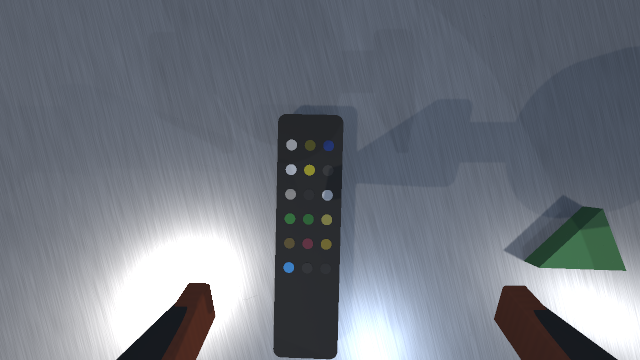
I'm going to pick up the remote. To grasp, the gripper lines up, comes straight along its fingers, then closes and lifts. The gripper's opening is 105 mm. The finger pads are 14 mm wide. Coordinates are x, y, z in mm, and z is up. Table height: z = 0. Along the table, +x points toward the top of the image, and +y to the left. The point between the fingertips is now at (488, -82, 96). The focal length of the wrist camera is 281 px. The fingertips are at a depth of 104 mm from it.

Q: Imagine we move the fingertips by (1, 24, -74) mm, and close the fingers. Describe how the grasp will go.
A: The fingers miss it, and close on air.

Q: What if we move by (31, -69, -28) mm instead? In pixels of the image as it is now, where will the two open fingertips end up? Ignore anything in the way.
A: (383, 208) and (614, 208)

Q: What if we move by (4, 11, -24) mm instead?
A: (210, 267) and (440, 268)

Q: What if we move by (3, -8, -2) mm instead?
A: (237, 289) and (516, 291)

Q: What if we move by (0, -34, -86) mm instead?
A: (314, 243) and (471, 244)
